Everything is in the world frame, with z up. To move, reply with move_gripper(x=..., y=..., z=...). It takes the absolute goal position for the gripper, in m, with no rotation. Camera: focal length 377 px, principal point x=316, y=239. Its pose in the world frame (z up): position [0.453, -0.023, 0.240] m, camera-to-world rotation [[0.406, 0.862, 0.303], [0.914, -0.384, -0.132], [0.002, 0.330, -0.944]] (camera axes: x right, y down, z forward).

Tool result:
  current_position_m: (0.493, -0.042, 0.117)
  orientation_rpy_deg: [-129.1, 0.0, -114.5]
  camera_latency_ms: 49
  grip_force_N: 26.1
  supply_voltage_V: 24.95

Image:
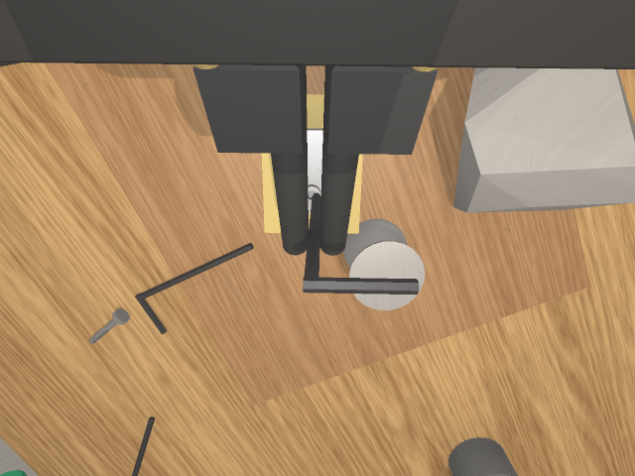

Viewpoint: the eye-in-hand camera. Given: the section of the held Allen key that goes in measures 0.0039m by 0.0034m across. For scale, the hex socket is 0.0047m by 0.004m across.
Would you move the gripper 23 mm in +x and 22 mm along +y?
move_gripper(x=0.516, y=-0.020, z=0.117)
